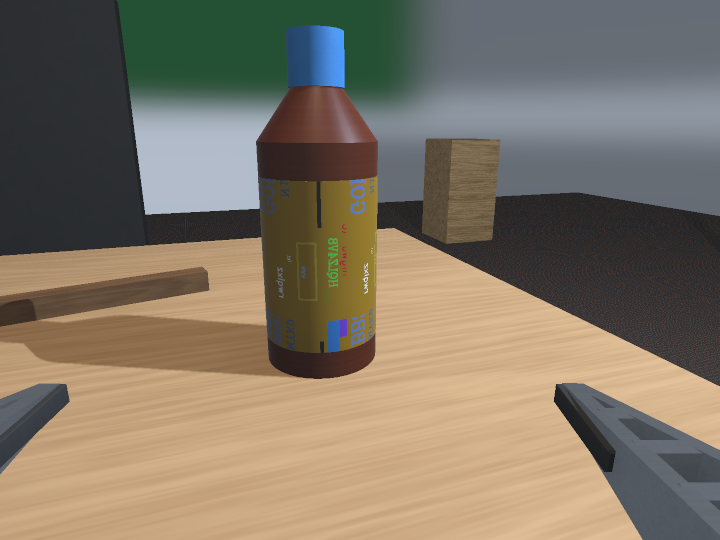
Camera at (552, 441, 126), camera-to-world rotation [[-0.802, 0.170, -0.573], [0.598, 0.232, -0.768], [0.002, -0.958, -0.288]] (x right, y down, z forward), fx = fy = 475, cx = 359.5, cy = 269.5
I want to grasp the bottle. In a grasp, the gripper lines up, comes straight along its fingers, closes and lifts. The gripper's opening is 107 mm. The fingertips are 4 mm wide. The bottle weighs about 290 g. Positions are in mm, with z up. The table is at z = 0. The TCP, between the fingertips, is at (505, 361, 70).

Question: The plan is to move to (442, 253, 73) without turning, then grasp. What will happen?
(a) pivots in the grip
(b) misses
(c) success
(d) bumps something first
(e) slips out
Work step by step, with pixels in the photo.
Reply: Open fingertips: (194, 246) and (422, 246)
Their height above the table: 73 mm
Way in: clear.
Between the pads: nothing. They close 5 mm short of it.
Answer: b

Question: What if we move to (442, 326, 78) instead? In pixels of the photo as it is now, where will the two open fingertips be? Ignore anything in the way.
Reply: (263, 272) and (569, 273)

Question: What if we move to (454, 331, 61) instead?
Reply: (238, 329) and (556, 329)

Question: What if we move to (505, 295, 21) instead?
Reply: (69, 436) and (370, 435)

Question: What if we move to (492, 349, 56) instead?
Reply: (130, 406) and (536, 406)

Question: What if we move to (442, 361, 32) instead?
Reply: (317, 435) and (651, 435)

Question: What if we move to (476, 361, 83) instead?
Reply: (195, 307) and (627, 307)
